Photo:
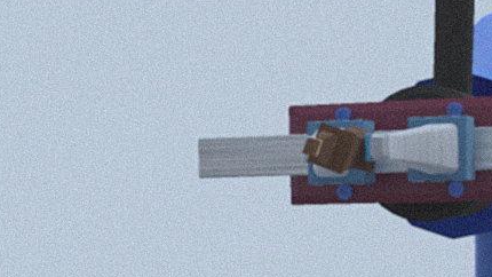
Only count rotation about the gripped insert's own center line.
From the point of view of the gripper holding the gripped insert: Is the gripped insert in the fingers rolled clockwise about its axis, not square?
No

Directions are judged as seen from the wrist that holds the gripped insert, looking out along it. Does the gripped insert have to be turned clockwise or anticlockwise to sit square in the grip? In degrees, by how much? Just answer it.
Clockwise, 22°
